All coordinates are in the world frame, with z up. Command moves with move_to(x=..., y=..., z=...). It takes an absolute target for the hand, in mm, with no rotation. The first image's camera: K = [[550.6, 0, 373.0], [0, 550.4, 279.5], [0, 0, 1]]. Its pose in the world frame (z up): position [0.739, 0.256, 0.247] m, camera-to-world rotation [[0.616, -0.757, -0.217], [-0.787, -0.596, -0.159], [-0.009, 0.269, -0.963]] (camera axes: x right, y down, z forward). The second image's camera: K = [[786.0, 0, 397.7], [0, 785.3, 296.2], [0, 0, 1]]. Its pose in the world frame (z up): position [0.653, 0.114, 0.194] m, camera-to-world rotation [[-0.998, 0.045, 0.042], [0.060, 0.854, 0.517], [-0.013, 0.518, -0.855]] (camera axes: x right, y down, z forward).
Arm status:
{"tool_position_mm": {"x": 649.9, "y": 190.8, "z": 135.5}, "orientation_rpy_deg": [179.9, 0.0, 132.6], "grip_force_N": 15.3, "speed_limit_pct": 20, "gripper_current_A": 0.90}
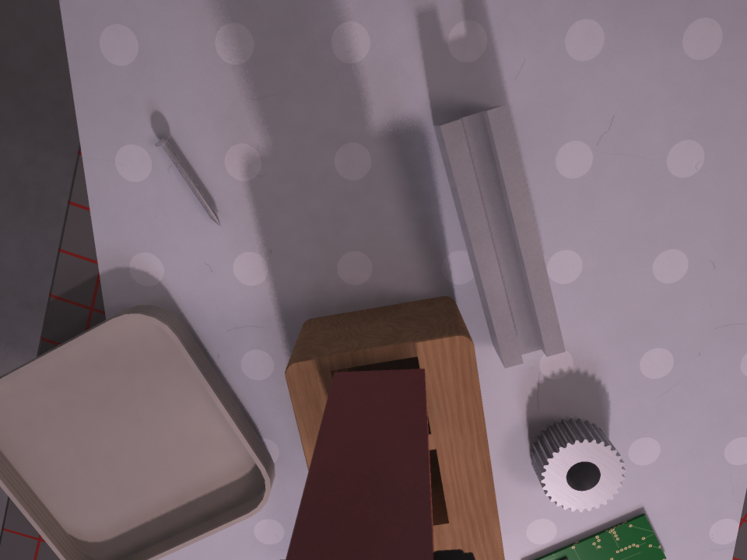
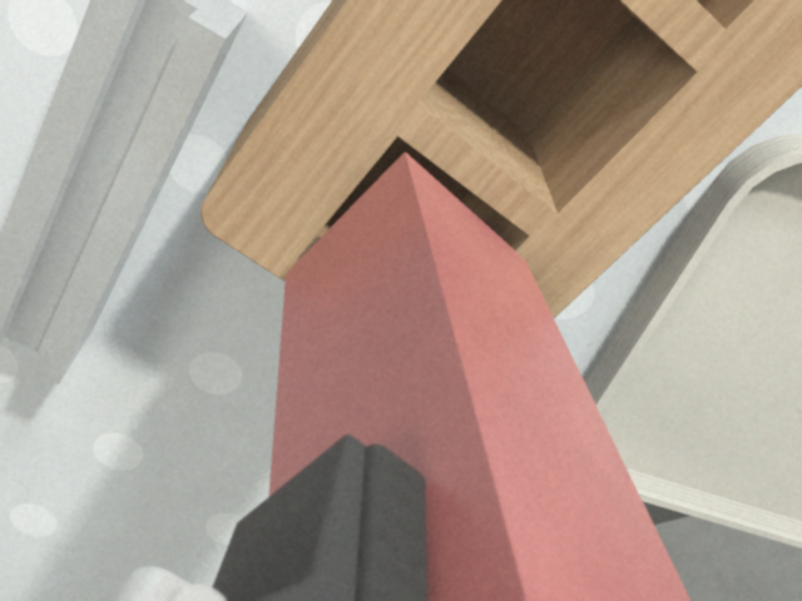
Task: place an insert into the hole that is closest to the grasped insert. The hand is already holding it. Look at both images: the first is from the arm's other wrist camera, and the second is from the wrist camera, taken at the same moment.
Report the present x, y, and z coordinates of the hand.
{"x": 649.9, "y": 190.8, "z": 135.5}

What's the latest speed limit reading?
20%

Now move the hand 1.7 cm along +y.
move_to(x=649.9, y=207.8, z=135.5)

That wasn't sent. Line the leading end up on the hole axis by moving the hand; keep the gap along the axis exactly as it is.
move_to(x=648.8, y=190.3, z=135.5)
